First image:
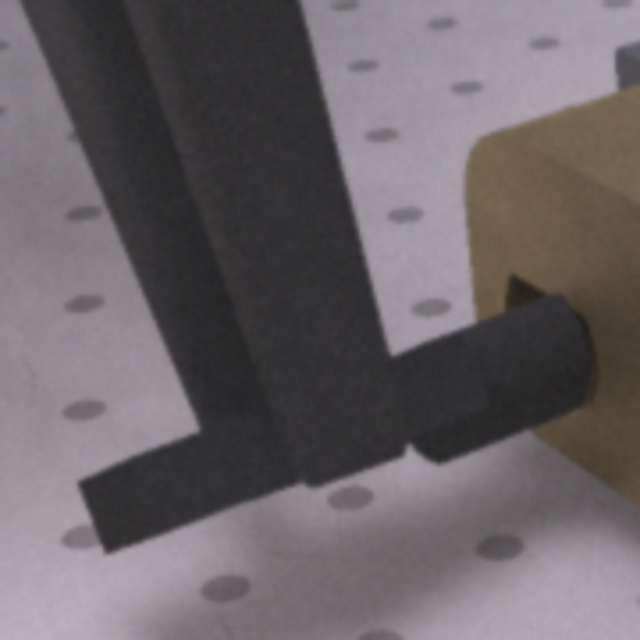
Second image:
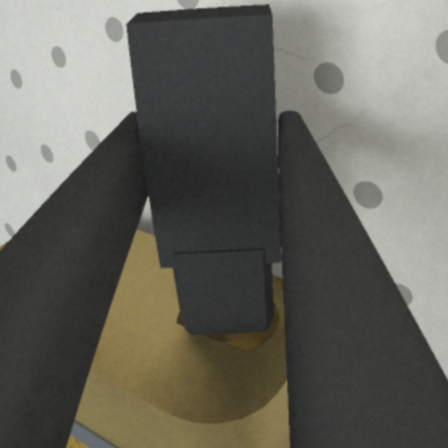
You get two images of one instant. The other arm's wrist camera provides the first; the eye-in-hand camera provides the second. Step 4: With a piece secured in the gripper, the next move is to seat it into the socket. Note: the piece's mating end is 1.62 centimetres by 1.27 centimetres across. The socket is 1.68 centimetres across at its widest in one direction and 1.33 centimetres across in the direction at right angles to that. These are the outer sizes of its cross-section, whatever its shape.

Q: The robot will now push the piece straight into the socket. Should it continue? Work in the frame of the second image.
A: No. Turn the piece 32° clockwise, as seen from its tail end. Then push it straight in.
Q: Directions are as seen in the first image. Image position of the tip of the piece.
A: (550, 341)
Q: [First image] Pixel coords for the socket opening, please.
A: (551, 339)
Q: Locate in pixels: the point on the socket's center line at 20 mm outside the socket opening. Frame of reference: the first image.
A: (394, 397)
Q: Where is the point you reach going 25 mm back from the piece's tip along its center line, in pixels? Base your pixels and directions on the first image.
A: (353, 417)
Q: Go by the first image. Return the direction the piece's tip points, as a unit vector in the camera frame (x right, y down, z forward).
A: [0.82, -0.33, 0.47]
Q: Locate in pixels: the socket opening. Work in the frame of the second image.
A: (227, 318)
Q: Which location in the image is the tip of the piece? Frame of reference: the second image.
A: (227, 316)
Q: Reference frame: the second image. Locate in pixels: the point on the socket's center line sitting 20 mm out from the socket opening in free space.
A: (217, 223)
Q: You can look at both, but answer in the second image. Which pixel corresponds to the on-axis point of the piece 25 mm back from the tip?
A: (215, 192)
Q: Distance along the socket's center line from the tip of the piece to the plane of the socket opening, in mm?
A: 0.2 mm
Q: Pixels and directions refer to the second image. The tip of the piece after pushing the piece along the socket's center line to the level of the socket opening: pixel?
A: (227, 317)
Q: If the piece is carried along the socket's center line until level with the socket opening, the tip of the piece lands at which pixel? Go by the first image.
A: (551, 341)
